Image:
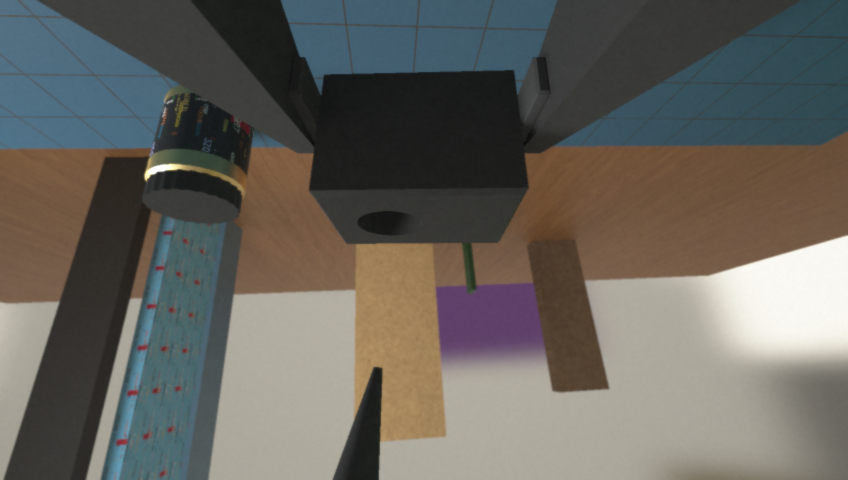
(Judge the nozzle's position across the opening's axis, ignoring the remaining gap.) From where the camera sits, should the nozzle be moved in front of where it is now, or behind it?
in front

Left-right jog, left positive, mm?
-1 mm

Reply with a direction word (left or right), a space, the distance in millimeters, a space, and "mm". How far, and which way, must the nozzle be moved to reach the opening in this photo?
right 1 mm

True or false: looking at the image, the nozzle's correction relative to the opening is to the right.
True

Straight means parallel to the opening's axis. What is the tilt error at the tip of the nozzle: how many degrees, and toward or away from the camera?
9° away from the camera

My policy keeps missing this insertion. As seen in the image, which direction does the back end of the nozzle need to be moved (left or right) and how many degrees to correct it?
Right, 9 degrees
